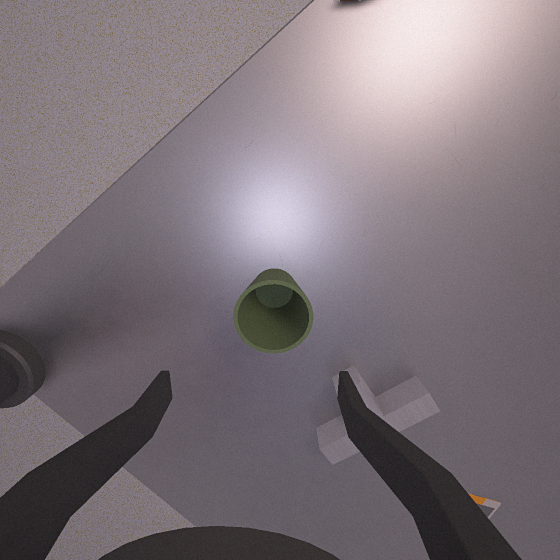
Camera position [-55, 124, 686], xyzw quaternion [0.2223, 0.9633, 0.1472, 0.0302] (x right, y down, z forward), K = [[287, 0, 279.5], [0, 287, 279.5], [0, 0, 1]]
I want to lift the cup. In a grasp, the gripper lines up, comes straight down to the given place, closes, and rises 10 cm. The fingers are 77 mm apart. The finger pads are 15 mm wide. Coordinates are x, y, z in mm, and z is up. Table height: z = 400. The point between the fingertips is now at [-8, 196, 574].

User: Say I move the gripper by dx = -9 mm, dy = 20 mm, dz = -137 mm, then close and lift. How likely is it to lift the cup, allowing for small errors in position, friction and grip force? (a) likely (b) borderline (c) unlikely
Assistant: c
